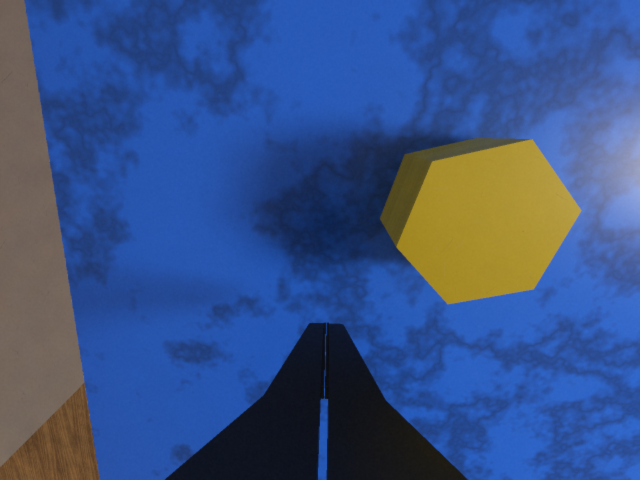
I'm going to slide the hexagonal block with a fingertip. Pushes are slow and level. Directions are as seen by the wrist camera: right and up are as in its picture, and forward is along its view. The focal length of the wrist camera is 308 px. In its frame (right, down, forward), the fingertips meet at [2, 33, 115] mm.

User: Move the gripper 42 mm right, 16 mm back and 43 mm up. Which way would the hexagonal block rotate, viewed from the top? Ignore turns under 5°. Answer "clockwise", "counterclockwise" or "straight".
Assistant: clockwise

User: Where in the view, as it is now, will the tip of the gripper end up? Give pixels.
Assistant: [458, 206]
